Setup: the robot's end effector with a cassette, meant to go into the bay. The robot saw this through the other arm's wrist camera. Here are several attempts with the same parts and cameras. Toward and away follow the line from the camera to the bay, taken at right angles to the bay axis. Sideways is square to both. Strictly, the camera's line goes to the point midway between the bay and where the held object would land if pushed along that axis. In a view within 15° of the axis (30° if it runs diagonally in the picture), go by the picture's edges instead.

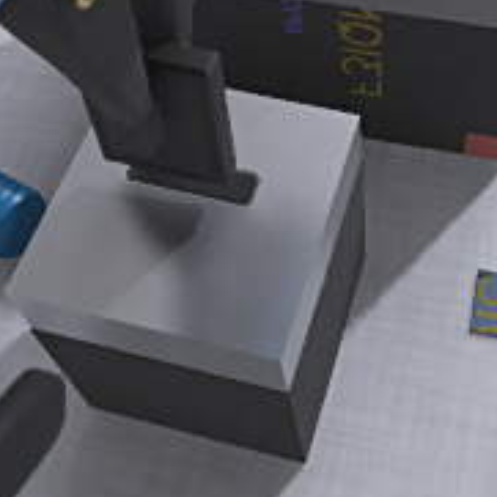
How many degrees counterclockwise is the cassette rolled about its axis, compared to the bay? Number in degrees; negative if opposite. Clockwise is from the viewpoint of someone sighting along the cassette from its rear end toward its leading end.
1
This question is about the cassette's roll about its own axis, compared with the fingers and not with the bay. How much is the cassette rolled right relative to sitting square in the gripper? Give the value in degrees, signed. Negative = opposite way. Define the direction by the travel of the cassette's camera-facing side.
7
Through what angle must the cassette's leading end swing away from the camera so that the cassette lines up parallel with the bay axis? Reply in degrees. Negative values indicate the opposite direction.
2
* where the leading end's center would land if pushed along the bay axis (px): [175, 178]
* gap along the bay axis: 7.5 mm

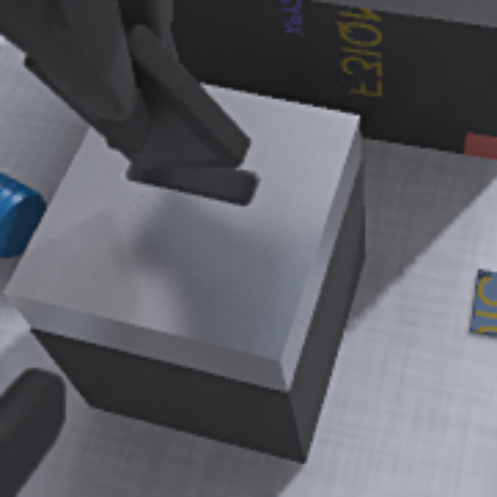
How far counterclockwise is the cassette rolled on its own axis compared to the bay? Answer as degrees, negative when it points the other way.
-2
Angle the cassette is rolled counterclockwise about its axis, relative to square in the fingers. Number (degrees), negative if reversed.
-3
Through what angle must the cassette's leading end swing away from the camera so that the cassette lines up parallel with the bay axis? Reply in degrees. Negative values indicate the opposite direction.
15
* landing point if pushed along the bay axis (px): [206, 193]
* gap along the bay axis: 18.1 mm

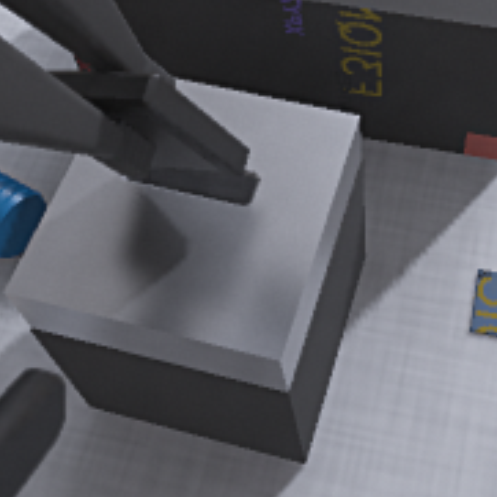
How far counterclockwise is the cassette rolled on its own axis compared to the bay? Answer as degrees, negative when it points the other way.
0
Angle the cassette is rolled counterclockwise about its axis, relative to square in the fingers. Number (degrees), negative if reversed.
0
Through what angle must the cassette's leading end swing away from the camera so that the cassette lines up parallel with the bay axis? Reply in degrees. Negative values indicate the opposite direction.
-2
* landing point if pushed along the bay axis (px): [197, 178]
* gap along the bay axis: 9.1 mm

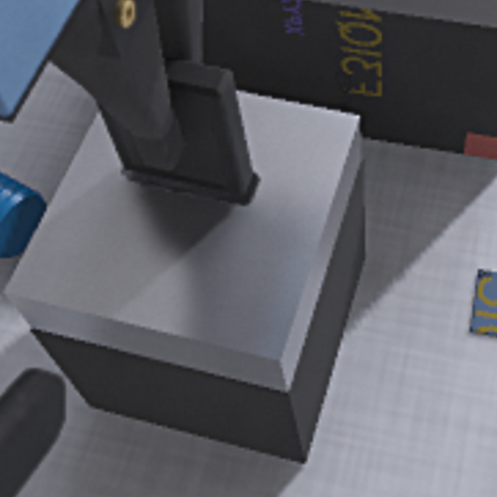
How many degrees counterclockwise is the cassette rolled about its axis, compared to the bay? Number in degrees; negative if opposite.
0
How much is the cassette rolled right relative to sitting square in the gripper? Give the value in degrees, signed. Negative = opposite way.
0
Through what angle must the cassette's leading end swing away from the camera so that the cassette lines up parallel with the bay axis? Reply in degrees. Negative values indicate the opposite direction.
0
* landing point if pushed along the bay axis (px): [190, 176]
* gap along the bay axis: 2.5 mm

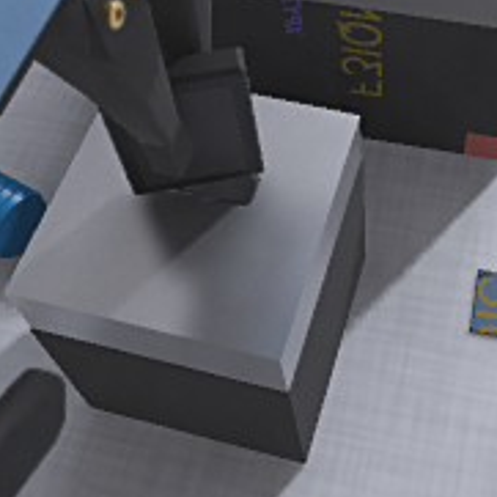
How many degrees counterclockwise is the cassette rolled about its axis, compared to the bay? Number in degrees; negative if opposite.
26
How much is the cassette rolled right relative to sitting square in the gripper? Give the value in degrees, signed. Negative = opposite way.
26
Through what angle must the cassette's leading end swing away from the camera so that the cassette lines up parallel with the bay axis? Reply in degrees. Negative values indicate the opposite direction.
0
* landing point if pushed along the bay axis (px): [200, 180]
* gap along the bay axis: 3.1 mm

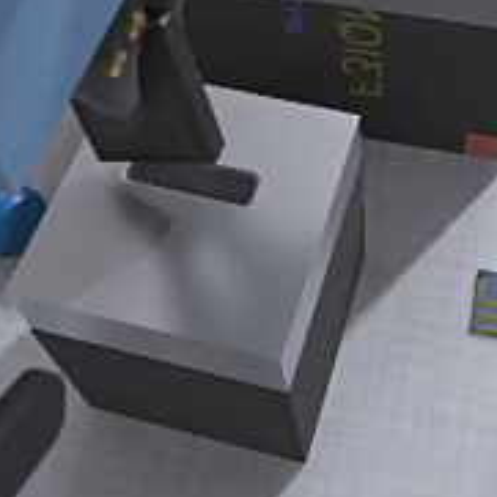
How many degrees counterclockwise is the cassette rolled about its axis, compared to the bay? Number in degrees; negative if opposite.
3
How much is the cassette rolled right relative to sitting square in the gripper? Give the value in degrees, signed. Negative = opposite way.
12
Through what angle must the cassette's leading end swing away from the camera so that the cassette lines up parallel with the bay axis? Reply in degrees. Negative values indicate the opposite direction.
17
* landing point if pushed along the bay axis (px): [169, 173]
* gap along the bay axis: 9.0 mm

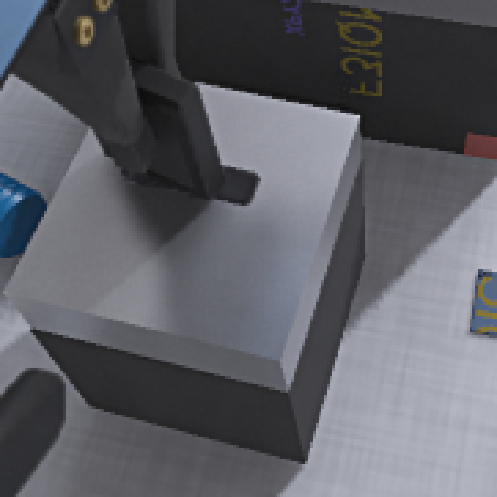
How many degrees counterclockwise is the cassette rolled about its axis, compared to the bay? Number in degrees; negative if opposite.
-12
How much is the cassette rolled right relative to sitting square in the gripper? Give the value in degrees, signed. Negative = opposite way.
-12
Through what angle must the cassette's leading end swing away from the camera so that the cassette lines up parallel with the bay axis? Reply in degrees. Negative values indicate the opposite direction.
-2
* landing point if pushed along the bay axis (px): [165, 169]
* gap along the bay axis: 0.6 mm
